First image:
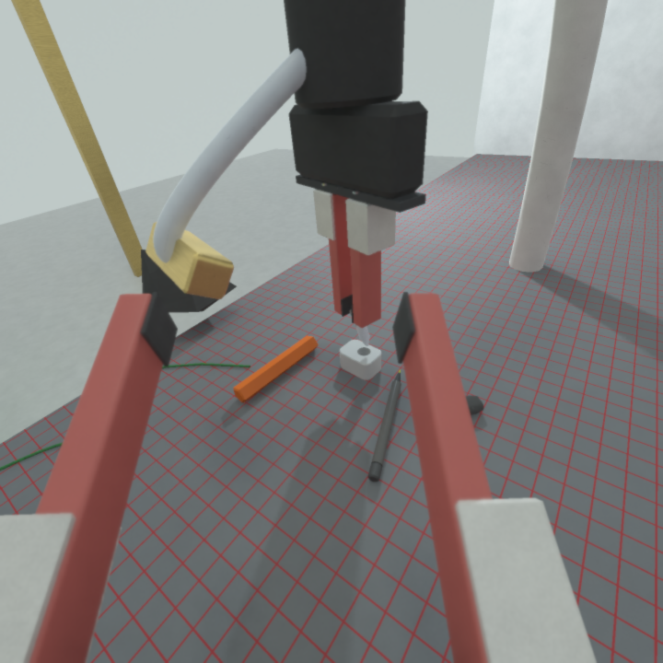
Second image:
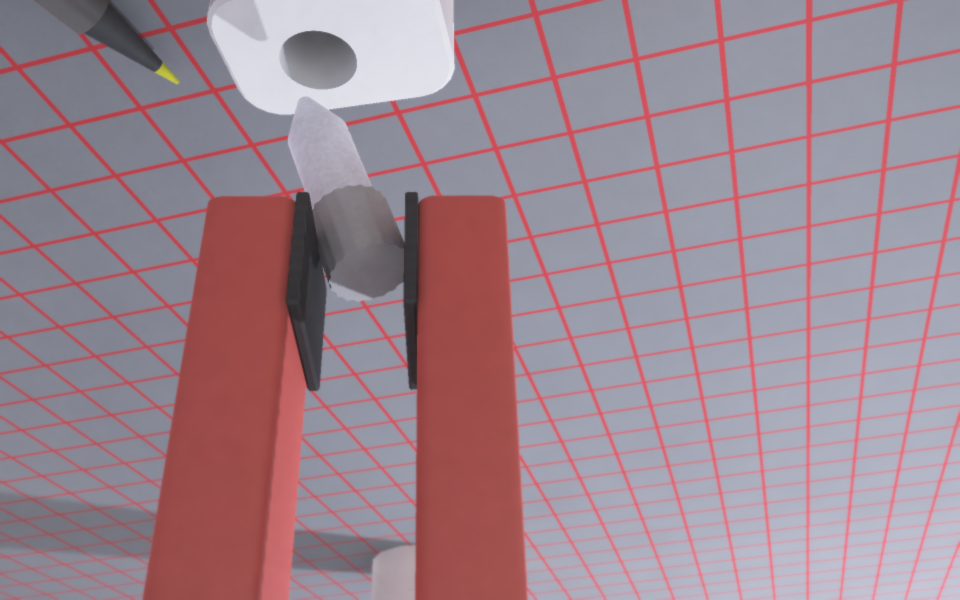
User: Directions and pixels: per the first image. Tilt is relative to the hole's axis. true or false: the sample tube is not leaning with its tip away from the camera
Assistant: true
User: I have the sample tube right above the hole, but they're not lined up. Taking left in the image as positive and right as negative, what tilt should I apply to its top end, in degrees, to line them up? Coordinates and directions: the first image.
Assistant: -15°
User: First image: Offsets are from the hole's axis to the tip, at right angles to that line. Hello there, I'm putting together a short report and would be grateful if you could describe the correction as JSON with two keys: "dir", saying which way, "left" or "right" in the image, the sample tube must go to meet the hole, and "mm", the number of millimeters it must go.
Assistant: {"dir": "left", "mm": 3.2}
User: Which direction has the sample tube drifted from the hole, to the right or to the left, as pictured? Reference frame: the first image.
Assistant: It has drifted to the right.
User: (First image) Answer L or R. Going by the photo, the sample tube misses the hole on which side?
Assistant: R
